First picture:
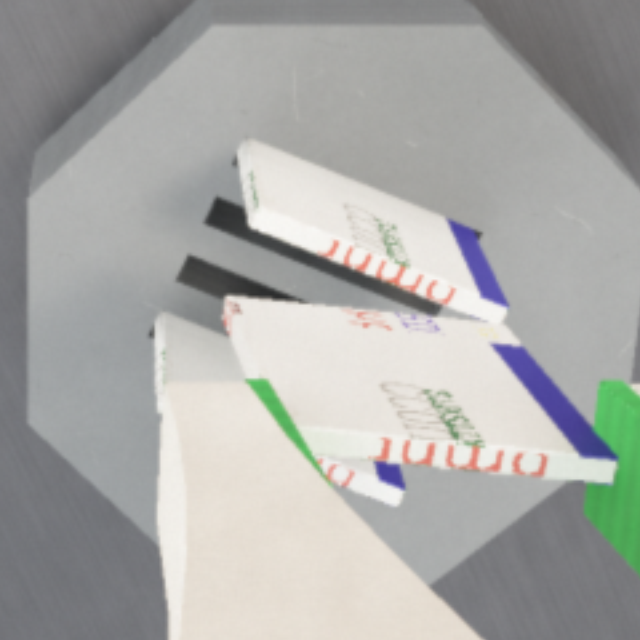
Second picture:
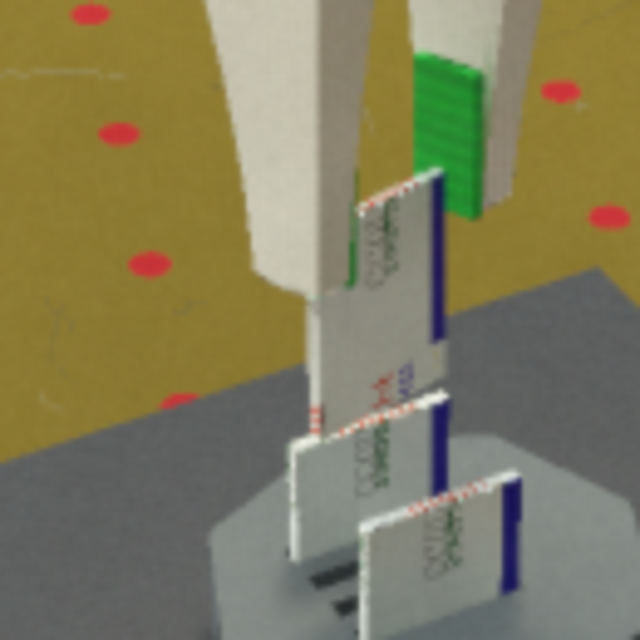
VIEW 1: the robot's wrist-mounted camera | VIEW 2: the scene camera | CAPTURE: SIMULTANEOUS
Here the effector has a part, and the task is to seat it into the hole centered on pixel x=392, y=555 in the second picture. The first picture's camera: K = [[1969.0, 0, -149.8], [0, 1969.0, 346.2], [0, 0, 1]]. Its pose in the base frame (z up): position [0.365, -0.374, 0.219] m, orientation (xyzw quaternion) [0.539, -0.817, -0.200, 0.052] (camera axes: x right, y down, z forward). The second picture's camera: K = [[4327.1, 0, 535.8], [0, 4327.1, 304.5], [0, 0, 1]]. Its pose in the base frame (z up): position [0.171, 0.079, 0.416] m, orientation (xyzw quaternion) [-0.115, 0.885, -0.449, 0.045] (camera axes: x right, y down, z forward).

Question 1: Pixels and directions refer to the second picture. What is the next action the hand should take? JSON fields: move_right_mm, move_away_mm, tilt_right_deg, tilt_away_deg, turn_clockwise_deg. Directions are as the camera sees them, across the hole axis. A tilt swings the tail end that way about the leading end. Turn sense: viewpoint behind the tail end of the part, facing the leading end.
{"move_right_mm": 1.9, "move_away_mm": -2.4, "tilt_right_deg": 1, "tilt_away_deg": -6, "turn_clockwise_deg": 16}

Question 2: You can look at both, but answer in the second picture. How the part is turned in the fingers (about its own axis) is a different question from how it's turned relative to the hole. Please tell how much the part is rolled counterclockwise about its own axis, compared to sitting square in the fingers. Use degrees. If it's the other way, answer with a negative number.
-5.1
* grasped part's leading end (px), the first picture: [362, 320]
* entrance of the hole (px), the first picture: [326, 257]
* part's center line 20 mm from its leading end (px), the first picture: [411, 398]
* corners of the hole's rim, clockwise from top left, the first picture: [216, 195], [451, 291], [436, 318], [202, 223]
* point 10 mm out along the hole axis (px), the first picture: [336, 293]
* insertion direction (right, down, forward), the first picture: [0.13, -0.38, 0.91]
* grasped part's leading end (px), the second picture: [379, 406]
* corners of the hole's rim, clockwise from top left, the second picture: [307, 577], [465, 521], [476, 534], [318, 590]
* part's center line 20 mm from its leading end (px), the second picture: [377, 278]
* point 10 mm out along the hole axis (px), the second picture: [392, 499]
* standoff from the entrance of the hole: 2.43 cm
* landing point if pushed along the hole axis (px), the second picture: [378, 544]
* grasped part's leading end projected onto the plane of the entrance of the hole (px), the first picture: [335, 228]

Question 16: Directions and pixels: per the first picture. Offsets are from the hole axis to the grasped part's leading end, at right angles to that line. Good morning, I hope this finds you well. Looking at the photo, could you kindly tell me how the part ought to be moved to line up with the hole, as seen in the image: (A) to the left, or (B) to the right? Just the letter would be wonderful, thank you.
A
